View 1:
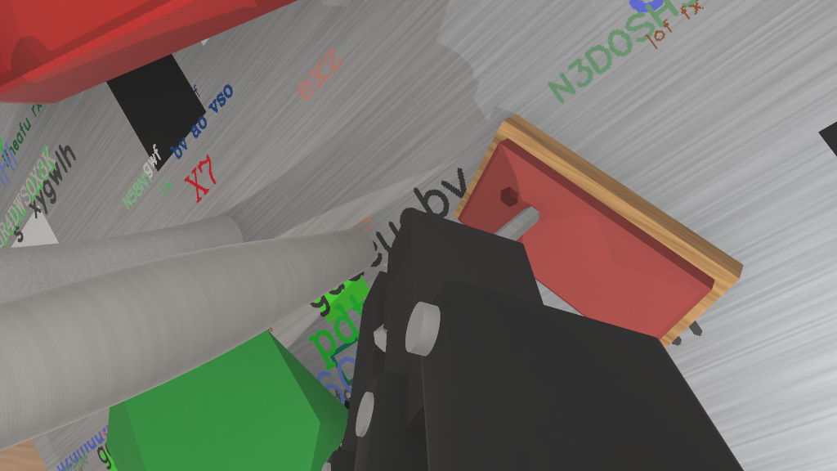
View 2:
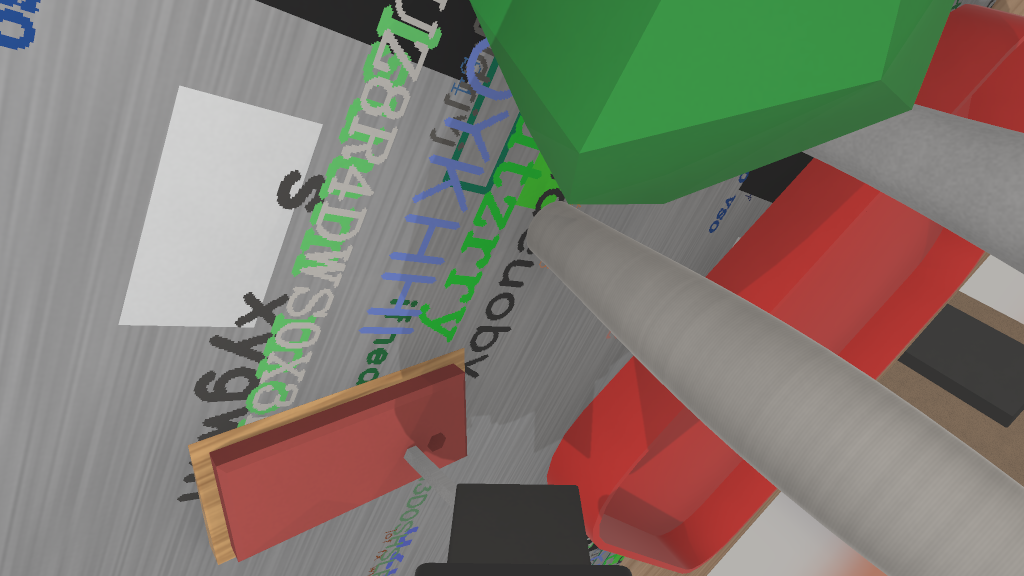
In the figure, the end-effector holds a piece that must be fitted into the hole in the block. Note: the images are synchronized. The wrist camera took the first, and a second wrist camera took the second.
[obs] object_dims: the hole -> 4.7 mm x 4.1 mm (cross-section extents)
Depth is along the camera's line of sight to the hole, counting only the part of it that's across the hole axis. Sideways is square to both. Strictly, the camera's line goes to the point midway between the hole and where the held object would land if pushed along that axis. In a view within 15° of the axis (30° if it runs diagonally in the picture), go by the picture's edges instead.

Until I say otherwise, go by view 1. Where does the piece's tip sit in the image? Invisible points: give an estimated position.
[531, 214]

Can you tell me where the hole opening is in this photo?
[509, 196]

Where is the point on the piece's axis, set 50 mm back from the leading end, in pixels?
[387, 337]

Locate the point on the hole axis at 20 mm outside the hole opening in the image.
[464, 227]

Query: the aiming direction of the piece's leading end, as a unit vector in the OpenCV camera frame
[0.57, -0.38, 0.72]

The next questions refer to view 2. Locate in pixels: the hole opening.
[436, 442]

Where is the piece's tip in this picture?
[411, 453]

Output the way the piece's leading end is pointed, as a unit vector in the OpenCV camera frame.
[-0.60, -0.29, 0.75]

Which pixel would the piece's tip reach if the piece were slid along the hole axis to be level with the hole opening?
[410, 453]

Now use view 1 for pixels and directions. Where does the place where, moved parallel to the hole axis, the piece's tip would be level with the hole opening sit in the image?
[532, 213]

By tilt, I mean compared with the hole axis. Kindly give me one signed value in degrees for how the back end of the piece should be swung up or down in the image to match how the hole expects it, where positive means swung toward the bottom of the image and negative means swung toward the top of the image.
-3°

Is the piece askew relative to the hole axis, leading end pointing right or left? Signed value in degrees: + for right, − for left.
1

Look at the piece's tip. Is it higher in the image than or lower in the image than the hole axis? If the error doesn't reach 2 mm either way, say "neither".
lower

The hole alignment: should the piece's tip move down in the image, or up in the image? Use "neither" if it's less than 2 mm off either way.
up

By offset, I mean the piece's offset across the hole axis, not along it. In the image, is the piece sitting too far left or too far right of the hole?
Right

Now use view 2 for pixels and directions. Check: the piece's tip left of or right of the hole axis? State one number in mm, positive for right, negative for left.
-5

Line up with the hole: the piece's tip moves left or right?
right

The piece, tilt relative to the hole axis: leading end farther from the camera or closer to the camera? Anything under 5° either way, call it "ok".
ok

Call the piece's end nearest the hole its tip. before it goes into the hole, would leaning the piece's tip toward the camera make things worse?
no

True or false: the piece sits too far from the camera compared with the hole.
False

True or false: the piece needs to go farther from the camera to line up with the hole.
True
